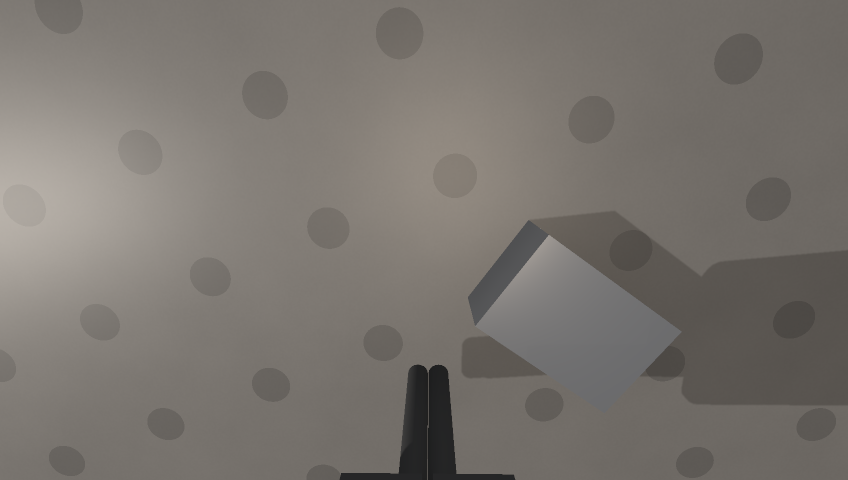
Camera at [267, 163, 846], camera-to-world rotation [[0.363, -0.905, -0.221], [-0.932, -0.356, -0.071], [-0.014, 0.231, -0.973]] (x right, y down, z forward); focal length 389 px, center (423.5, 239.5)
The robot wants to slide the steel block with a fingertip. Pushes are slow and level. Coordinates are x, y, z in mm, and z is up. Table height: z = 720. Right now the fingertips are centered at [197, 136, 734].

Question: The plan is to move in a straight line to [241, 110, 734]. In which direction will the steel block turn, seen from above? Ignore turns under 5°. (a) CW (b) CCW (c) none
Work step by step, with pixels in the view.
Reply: The push goes from [428, 385] to [559, 293].
In the view, it goes mostly right.
The center of mass is at [565, 312]. Projected to the push's height, it's at [568, 317].
The push's line passes above the center of mass.
Pushing right, above the center of mass, turns it clockwise.
Answer: a
